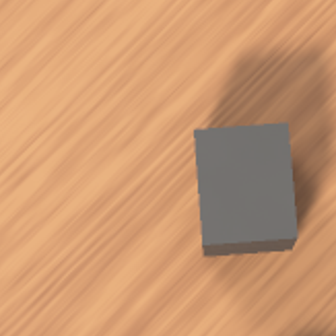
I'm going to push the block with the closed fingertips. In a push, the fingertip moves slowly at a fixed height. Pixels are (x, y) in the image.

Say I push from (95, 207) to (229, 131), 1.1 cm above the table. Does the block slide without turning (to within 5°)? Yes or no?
No
